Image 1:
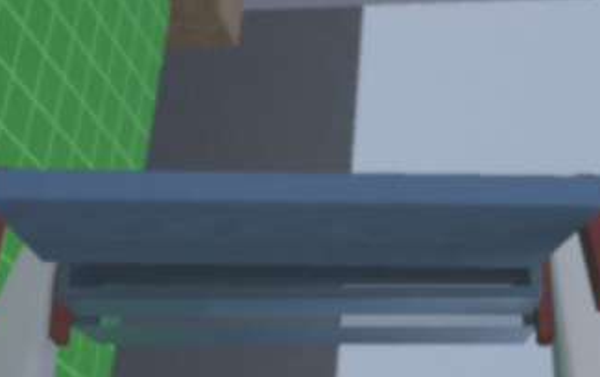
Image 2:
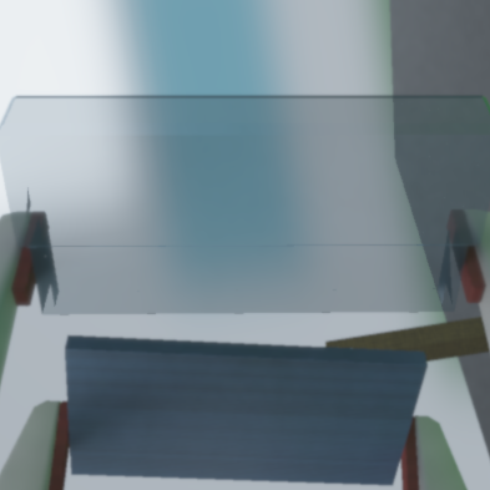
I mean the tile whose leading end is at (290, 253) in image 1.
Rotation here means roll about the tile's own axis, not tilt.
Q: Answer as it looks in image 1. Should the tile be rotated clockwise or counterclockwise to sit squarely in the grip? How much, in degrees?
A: 0 degrees
